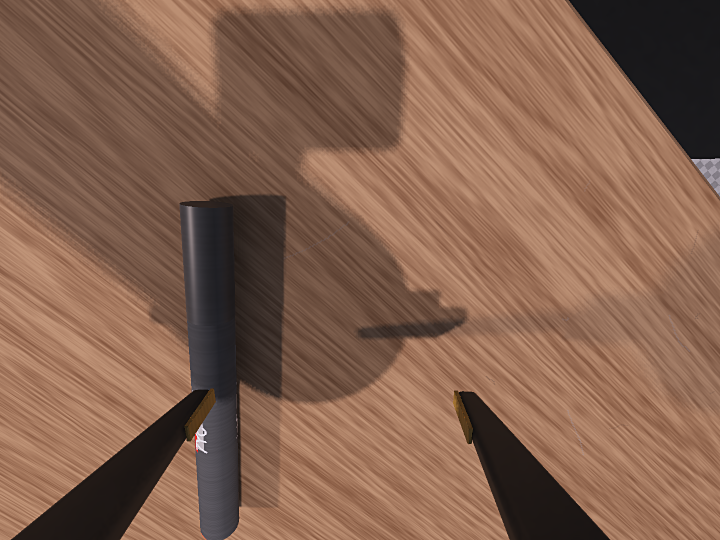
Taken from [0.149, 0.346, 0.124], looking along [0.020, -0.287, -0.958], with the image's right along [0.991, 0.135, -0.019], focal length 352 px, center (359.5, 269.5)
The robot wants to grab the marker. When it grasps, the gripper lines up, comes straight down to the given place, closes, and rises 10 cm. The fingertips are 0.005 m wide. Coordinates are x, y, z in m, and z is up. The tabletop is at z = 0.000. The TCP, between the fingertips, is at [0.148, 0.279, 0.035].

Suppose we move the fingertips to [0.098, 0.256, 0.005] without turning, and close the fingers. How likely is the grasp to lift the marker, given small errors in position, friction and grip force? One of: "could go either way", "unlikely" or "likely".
likely
